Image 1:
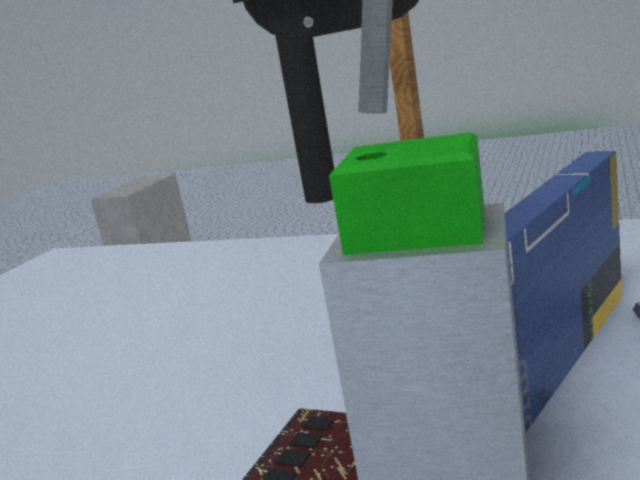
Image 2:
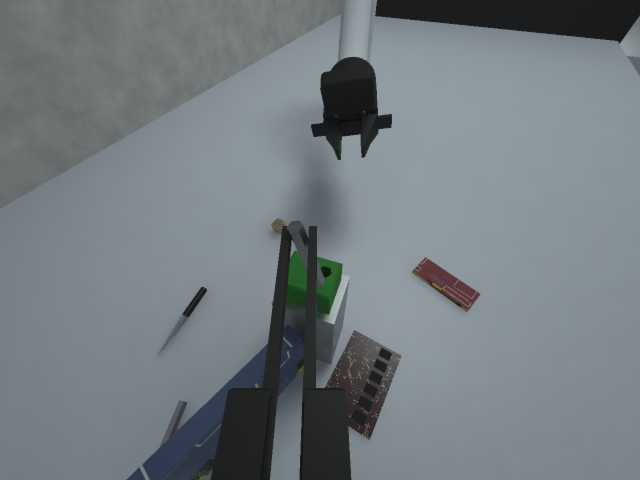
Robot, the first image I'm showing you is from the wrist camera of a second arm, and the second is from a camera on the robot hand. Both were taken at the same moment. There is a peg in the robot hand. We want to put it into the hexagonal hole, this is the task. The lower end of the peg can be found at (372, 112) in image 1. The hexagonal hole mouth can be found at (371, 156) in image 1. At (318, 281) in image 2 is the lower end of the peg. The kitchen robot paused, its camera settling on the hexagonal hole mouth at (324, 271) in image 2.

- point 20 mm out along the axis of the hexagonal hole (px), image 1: (361, 91)
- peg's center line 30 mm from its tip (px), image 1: (376, 16)
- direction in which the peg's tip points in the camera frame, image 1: [-0.02, 0.96, 0.26]
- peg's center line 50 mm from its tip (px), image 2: (300, 239)
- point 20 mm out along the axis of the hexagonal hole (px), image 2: (325, 257)
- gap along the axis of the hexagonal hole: 11.3 mm
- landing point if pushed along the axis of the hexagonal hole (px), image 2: (318, 288)
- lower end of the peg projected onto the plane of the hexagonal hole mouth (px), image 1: (377, 146)
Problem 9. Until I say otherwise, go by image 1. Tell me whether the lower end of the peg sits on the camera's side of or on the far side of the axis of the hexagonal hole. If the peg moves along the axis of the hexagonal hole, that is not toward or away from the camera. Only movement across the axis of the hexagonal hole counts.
far side
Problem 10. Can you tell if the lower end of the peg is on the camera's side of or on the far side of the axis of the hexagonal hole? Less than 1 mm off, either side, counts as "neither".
far side
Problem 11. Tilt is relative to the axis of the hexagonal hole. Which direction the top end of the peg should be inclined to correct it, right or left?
It should be inclined to the left.
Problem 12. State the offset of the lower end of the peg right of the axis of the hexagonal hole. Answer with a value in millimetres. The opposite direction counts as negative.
2.5
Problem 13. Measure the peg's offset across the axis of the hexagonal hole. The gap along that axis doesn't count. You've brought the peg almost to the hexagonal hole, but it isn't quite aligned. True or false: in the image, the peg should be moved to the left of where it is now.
True
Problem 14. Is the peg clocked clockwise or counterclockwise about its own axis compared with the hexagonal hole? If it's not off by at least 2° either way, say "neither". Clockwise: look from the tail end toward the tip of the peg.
counterclockwise
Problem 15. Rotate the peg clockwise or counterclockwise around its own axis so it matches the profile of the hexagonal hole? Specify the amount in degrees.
clockwise, 20°
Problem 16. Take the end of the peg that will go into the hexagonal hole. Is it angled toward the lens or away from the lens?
Toward the lens
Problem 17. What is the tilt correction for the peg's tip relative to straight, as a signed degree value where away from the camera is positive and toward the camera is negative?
+3°
